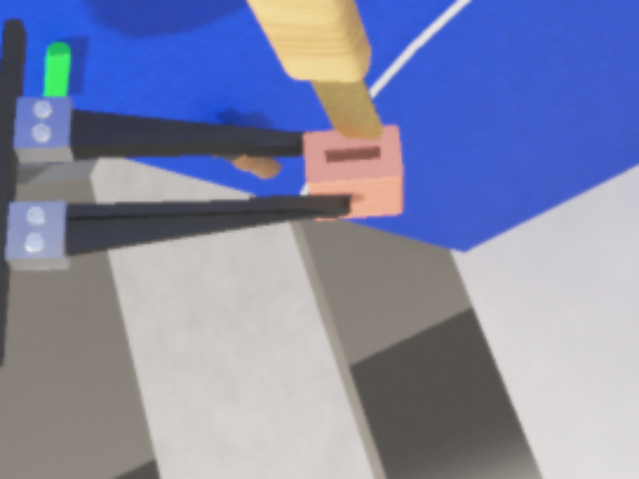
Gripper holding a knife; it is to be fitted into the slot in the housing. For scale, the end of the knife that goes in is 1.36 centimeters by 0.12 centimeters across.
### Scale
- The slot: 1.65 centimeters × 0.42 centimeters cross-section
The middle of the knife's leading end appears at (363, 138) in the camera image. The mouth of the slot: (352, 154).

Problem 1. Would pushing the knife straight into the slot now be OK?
No. Tilt the knife's rear end 7° right, pivoting on its leading end. Twist it 12° counterclockwise, as seen from its rear end. Shift the knife 3.4 mm left and 2.3 mm away from the camera. Then push it straight in.
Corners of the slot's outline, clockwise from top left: (324, 149), (379, 145), (381, 158), (325, 162)
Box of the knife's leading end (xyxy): [346, 136, 379, 140]
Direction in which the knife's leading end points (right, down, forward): [0.21, 0.40, 0.89]
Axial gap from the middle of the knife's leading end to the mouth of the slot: 17.3 mm
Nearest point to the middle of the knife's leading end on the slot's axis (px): (350, 131)
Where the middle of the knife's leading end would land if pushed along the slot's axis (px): (364, 160)
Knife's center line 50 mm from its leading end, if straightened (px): (356, 58)
